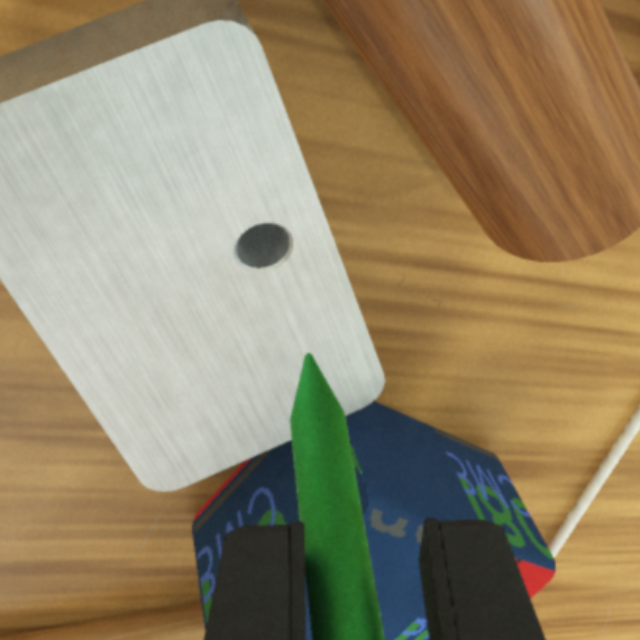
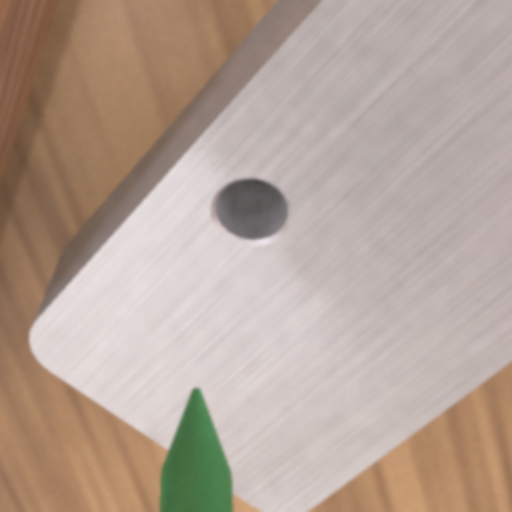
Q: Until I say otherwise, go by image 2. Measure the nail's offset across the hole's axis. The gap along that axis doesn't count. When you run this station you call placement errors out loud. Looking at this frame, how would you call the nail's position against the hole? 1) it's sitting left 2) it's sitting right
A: 1

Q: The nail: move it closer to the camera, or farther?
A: Closer

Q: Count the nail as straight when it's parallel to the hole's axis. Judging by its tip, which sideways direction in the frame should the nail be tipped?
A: Right

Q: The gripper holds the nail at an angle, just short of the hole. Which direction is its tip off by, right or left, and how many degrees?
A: Left, 6 degrees

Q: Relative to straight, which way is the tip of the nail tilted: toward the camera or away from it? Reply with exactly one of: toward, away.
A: toward

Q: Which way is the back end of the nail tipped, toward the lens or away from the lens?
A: Away from the lens
